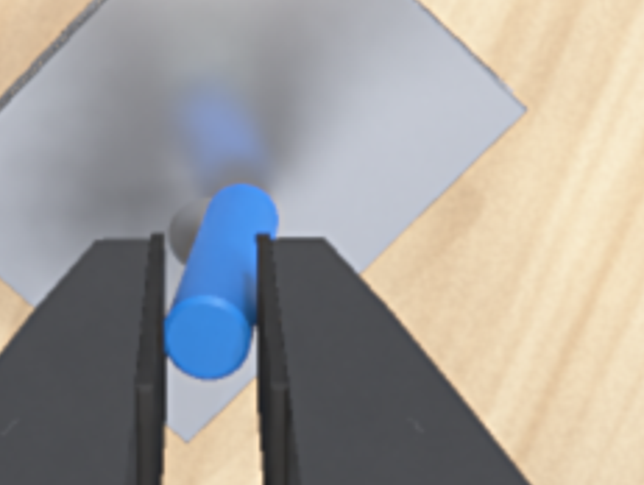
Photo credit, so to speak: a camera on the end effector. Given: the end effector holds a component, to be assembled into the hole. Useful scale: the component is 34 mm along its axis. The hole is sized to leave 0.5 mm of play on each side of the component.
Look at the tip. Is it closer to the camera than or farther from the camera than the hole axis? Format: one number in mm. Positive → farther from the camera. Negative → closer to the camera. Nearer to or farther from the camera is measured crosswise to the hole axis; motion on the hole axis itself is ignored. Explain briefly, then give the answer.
Tip at (242, 217), hole at (207, 235)
Gap along the axis ≈ 5.3 mm
Pushed straight in, it lands at (241, 202)
Its miss has a component of 32.2 px closer to the camera
Scale that way ≈ 8.31 px/mm
Offset = 32.2 / 8.31 = 3.9 mm
Final answer: -3.9

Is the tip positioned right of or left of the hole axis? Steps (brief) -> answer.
Tip at (242, 217), hole at (207, 235)
Gap along the axis ≈ 5.3 mm
Pushed straight in, it lands at (241, 202)
Its miss has a component of 35.2 px right
Scale that way ≈ 8.68 px/mm
Offset = 35.2 / 8.68 = 4.1 mm
Final answer: Right

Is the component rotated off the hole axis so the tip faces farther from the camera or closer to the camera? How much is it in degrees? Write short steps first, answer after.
Tip at (242, 217)
30 mm back along its center line: (211, 322)
If it were straight, that would be at (250, 324)
The difference has a component of 2.0 px closer to the camera
At about 10.21 px/mm, that's 2.0 / 10.21 = 0.2 mm
Its rear end leans asin(0.2 / 30) = 0° that way
Final answer: 0°

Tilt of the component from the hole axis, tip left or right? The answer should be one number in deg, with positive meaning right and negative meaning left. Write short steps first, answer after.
Tip at (242, 217)
30 mm back along its center line: (211, 322)
If it were straight, that would be at (250, 324)
The difference has a component of 39.1 px left
At about 10.81 px/mm, that's 39.1 / 10.81 = 3.6 mm
Its rear end leans asin(3.6 / 30) = 7° that way, so its tip points right
Final answer: 7

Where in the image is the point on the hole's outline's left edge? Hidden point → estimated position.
(168, 237)

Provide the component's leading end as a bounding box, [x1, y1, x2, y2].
[211, 187, 273, 247]

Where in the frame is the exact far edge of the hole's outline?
(209, 273)

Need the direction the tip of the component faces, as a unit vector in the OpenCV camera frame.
[0.13, -0.17, 0.98]
